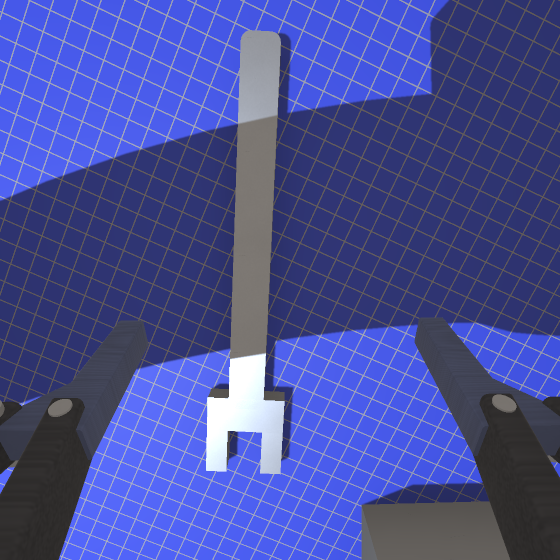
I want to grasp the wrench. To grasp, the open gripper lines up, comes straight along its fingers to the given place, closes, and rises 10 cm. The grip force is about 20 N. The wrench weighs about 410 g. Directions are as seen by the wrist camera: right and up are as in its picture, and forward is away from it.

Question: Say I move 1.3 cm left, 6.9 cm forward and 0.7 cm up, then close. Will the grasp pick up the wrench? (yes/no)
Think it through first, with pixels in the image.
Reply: Open fingertips: [170, 298] and [339, 297]
Their height above the table: 1.6 cm
Way in: clear.
Between the pads: nothing. They close 0.3 cm short of it.
Answer: no
